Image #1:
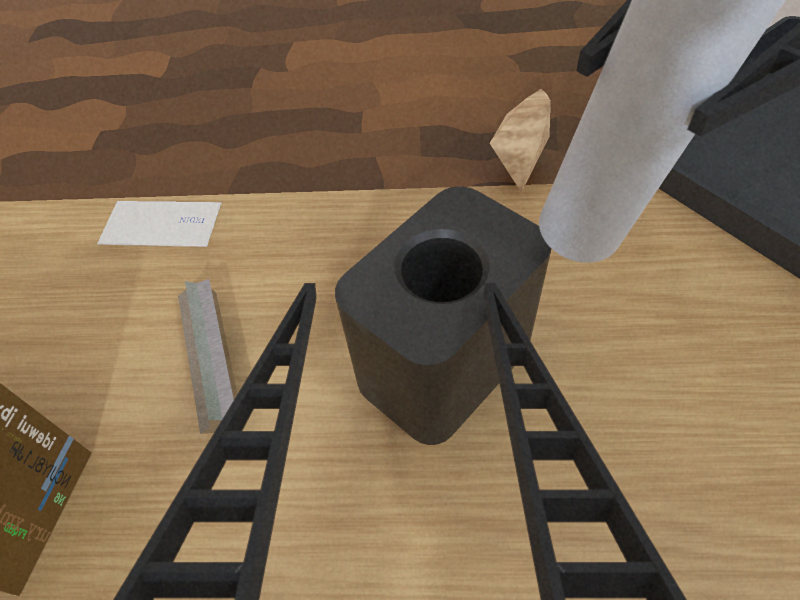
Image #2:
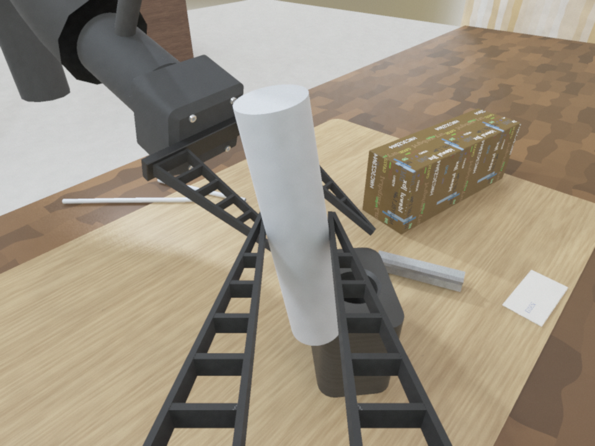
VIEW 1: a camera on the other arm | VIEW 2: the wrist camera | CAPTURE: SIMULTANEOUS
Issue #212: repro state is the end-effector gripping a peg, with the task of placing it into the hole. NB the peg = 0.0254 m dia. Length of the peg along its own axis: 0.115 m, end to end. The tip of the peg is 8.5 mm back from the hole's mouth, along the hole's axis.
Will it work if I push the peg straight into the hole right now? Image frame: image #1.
Not yet. Tilt the peg's top 8° to the left and 5° away from the viewer, pivoting on its bottom. Move the peg 40.4 mm to the left and 14.6 mm toward the viewer. Then slide it straight in.
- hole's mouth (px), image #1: (441, 264)
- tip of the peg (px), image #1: (580, 227)
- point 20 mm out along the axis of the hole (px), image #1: (441, 221)
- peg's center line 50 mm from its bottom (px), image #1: (647, 103)
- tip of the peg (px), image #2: (316, 324)
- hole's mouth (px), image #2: (355, 284)
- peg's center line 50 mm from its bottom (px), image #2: (301, 247)
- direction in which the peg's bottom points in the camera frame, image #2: [0.16, 0.79, 0.59]
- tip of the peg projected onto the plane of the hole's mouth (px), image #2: (316, 335)
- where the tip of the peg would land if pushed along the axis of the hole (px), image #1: (575, 245)
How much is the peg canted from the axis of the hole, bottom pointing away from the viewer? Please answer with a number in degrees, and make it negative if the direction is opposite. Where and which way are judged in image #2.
+1
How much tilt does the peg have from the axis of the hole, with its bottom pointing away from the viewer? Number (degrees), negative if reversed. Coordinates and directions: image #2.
+1
